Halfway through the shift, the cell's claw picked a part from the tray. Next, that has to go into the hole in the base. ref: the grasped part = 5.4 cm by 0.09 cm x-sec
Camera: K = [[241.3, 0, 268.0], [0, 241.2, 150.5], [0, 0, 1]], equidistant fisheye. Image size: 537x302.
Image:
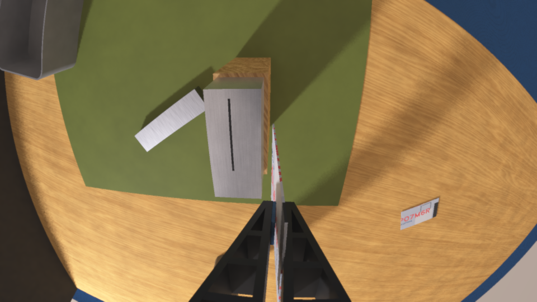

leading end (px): (272, 163)
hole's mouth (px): (230, 137)
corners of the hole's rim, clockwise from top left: (227, 99), (230, 99), (234, 170), (232, 170)
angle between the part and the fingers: 7°
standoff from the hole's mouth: 13.6 mm
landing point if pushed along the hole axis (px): (272, 152)
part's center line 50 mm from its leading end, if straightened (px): (271, 217)
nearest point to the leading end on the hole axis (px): (227, 146)
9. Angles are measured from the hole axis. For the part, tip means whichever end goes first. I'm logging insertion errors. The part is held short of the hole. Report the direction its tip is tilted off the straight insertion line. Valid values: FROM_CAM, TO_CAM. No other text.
FROM_CAM
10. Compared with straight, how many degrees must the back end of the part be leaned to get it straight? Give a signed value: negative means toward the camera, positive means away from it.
+3°
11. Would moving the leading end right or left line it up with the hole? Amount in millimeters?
left, 30.4 mm
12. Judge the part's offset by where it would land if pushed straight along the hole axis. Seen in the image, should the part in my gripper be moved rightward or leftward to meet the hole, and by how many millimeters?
Leftward, 30.4 mm
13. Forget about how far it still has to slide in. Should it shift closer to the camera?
Yes
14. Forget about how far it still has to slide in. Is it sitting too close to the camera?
No
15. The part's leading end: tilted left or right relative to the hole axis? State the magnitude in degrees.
left, 2°
